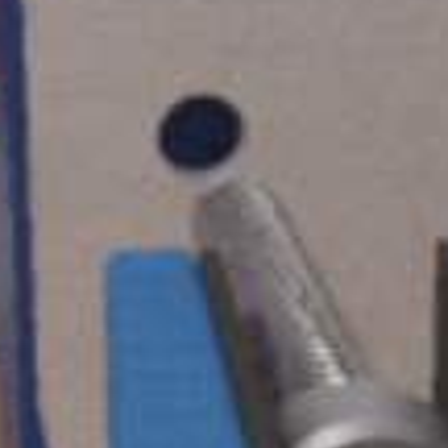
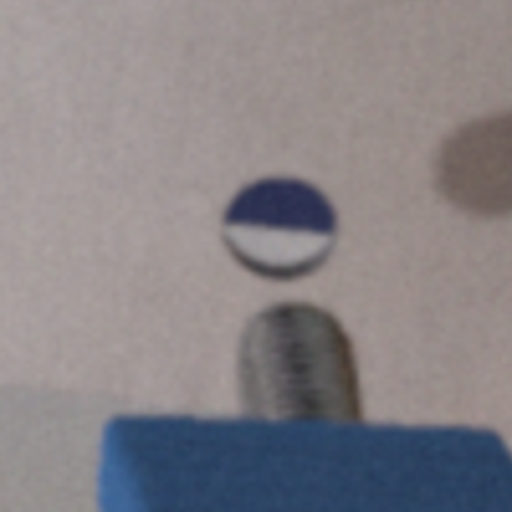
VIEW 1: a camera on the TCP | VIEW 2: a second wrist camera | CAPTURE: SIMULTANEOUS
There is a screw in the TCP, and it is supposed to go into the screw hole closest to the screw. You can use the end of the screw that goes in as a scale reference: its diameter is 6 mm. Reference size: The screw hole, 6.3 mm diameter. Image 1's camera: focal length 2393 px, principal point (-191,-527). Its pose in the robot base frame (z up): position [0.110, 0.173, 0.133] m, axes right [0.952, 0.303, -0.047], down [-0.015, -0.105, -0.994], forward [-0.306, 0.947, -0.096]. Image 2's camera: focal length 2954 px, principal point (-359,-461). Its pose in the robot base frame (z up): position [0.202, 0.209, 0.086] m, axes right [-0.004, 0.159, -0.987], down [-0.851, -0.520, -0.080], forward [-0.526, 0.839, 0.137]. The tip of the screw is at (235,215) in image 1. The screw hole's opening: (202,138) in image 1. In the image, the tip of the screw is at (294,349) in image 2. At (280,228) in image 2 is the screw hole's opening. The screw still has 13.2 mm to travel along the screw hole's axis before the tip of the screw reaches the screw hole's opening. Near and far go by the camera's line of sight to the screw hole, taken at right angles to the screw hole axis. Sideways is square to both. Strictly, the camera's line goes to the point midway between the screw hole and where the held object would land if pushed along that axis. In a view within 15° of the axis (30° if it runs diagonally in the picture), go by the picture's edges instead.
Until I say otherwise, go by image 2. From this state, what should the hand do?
It's lined up and straight, so slide it straight in.
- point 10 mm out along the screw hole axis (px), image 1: (227,196)
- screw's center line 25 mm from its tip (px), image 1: (319,407)
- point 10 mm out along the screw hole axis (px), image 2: (291,318)
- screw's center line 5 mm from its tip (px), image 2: (300,400)
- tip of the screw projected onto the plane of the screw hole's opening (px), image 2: (280,228)
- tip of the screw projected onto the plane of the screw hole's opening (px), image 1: (202,137)
